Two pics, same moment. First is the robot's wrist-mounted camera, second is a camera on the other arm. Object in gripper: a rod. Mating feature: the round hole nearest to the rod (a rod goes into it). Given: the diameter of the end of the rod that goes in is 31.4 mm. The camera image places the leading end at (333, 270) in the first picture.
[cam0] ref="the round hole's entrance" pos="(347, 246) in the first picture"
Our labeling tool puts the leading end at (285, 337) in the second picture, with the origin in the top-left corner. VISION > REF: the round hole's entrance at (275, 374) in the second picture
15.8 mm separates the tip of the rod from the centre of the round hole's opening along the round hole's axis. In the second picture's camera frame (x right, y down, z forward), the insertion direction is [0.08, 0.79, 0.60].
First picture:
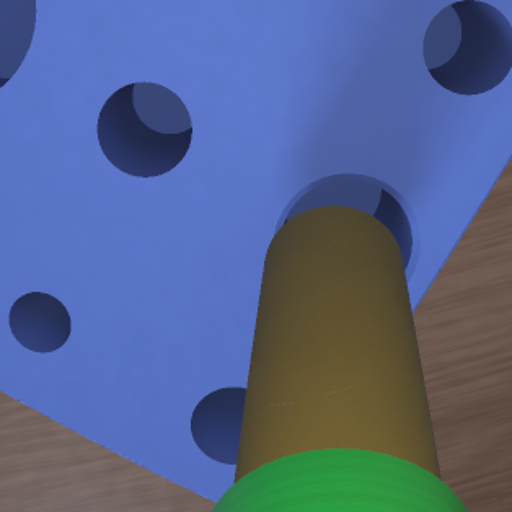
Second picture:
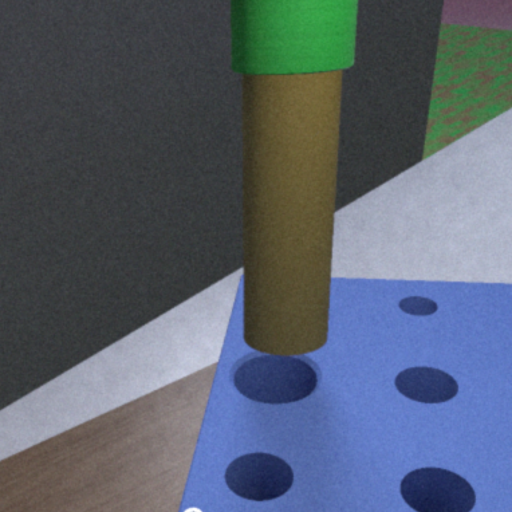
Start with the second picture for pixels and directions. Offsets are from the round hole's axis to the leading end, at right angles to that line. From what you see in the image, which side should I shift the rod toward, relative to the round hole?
The left
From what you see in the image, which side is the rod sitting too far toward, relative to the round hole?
The right
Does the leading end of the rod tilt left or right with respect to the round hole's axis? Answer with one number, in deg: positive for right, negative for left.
0
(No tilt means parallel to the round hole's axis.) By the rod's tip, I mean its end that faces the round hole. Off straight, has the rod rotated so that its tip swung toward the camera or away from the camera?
Toward the camera
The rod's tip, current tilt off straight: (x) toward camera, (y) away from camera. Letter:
x
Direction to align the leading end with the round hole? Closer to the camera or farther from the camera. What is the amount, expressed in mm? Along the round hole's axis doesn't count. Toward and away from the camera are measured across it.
Closer, 2.9 mm
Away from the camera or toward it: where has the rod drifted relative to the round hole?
Away from it
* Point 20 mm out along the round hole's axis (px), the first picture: (355, 271)
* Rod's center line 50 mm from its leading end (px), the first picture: (335, 389)
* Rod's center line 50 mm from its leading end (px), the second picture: (288, 205)
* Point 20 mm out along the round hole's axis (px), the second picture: (275, 331)
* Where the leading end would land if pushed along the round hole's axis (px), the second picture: (284, 370)
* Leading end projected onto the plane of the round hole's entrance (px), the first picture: (328, 250)
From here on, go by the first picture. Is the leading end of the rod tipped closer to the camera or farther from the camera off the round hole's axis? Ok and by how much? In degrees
Closer, 6°
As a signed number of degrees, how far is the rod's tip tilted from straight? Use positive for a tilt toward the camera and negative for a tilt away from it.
+6°
